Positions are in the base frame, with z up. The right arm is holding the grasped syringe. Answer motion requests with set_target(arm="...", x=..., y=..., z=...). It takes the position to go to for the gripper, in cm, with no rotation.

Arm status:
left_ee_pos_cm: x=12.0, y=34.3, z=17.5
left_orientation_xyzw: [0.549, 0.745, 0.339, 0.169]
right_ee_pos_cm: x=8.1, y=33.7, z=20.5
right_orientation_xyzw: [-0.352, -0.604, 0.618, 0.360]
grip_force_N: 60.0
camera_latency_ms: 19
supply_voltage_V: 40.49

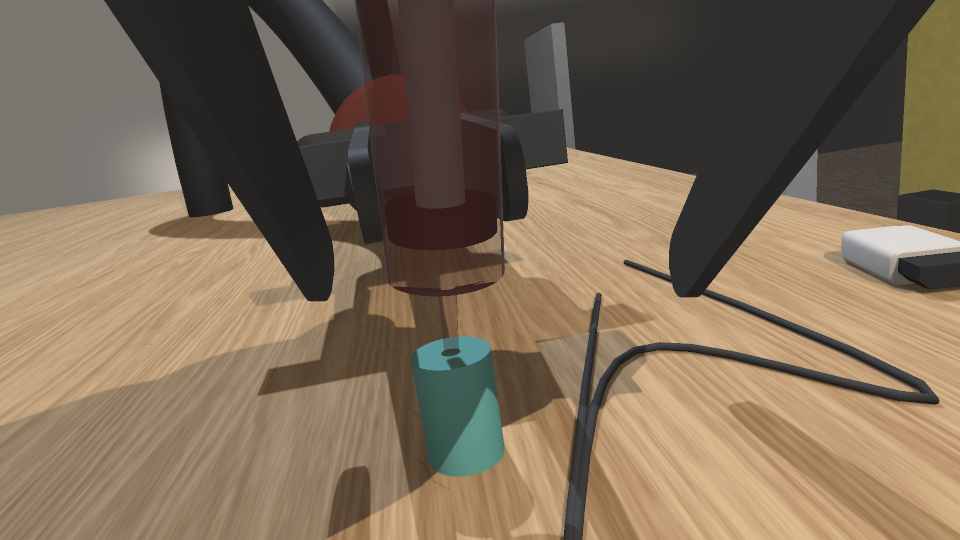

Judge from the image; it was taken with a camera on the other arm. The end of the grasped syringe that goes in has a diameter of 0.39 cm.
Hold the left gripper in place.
set_target(arm="left", x=12.0, y=34.3, z=17.5)
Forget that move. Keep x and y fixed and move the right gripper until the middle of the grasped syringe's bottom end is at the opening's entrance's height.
set_target(arm="right", x=8.1, y=33.7, z=20.3)
